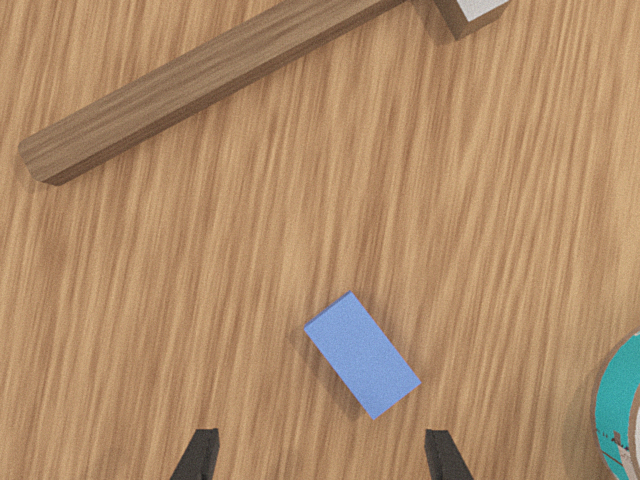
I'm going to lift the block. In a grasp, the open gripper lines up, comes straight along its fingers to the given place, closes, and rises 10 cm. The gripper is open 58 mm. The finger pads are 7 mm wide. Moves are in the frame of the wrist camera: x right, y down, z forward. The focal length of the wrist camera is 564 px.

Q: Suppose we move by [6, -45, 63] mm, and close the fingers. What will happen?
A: The fingers miss it, and close on air.
